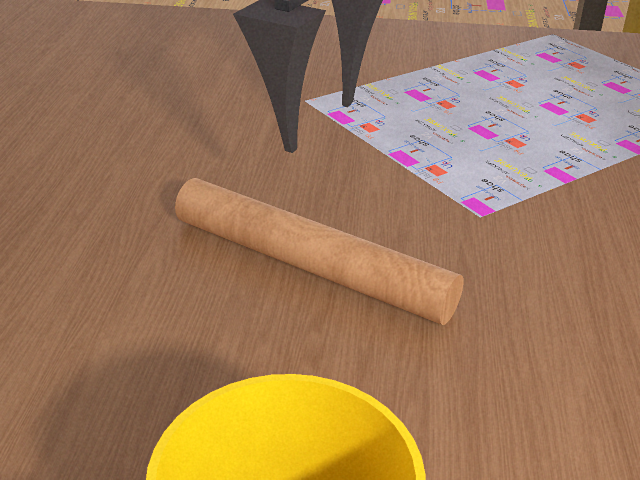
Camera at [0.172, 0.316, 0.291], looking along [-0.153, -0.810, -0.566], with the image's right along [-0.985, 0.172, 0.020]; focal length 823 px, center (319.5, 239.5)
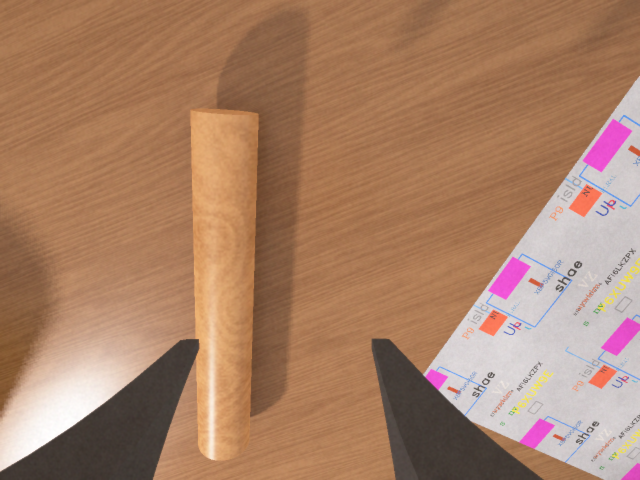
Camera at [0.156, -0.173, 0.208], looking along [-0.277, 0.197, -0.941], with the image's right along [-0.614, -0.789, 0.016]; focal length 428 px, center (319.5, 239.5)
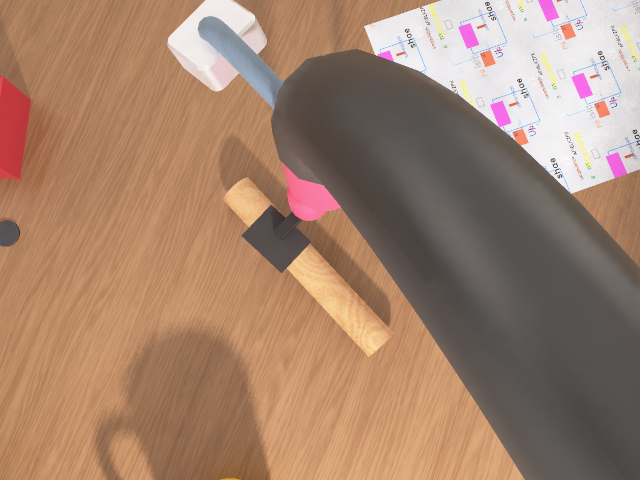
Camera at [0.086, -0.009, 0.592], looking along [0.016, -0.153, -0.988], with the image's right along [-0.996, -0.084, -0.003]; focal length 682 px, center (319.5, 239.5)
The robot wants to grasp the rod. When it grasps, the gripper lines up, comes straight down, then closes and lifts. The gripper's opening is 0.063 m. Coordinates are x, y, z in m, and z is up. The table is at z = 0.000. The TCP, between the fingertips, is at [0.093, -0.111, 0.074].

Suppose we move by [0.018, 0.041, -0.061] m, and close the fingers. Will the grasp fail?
No.

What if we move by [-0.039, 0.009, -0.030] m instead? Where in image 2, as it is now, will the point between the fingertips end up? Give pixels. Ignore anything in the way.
[327, 373]

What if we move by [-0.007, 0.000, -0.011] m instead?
[298, 338]

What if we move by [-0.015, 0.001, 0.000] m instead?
[308, 370]

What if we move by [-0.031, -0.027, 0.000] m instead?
[393, 360]
